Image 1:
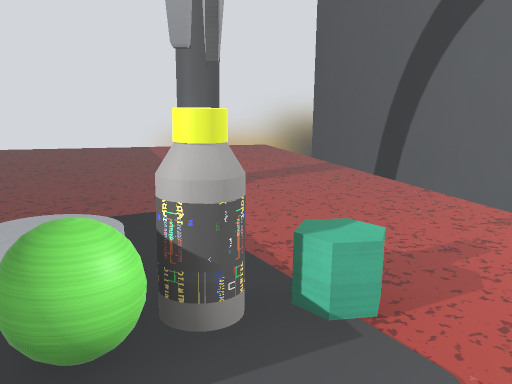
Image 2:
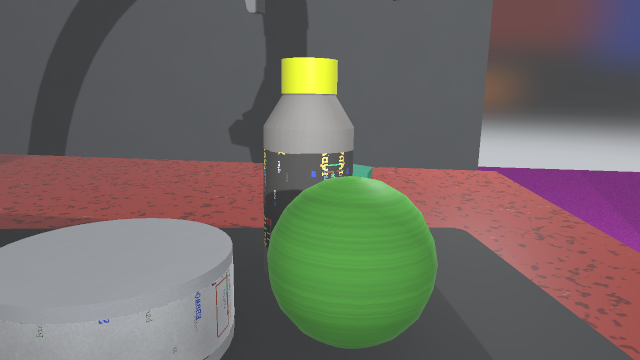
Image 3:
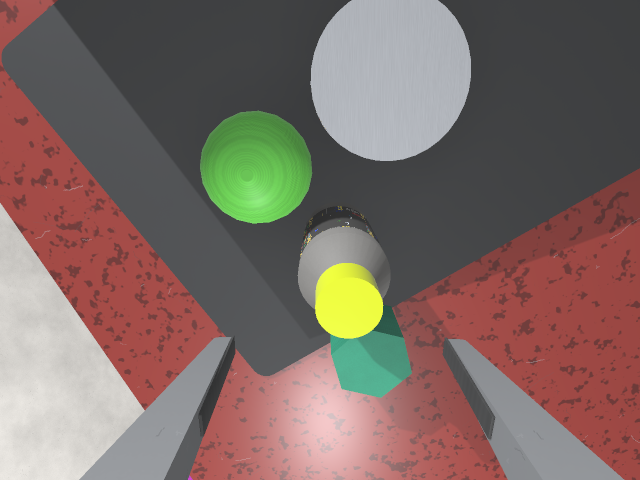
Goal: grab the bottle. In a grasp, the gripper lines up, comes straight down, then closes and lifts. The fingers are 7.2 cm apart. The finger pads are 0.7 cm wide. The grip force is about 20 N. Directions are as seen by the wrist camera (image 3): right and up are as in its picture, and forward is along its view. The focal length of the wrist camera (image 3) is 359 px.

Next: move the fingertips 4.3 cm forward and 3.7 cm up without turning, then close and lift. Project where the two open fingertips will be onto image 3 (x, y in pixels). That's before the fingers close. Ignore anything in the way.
[256, 237] and [411, 238]

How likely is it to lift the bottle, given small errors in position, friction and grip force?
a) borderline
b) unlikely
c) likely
b
